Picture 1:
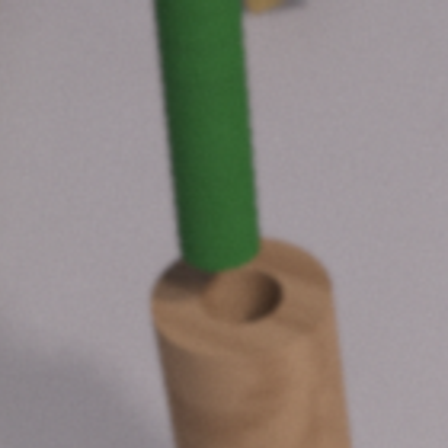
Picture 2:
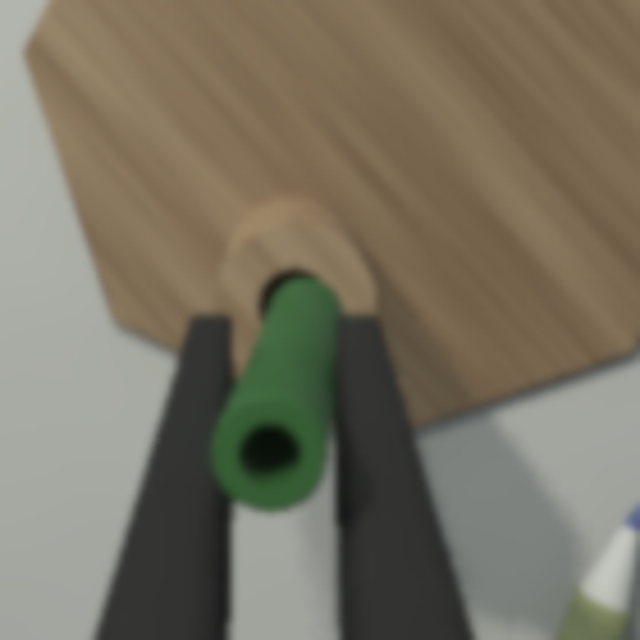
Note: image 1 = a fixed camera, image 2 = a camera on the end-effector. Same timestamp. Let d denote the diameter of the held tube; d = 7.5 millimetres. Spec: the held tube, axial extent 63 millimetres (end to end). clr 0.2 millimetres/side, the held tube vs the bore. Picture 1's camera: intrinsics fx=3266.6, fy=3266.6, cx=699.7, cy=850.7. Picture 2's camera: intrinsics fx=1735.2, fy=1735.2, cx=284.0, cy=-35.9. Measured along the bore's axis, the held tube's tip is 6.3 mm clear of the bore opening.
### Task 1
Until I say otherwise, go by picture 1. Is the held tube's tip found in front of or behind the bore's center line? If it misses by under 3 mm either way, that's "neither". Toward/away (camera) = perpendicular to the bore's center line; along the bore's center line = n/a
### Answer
neither

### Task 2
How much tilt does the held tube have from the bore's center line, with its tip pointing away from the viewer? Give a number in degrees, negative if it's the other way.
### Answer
-1

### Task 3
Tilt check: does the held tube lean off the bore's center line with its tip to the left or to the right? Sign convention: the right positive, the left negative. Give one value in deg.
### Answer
-3
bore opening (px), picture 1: [241, 296]
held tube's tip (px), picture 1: [219, 245]
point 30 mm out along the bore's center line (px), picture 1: [200, 26]
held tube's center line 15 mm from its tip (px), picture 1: [207, 108]
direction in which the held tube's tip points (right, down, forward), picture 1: [-0.04, 0.65, 0.76]
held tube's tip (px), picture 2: [307, 315]
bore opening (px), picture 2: [294, 305]
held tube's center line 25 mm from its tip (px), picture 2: [296, 357]
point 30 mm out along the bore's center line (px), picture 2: [296, 350]
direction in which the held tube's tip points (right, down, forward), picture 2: [0.05, 0.06, 1.00]
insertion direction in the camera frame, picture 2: [0.00, 0.07, 1.00]
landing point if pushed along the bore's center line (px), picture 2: [306, 307]
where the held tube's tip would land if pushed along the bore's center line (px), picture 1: [227, 298]
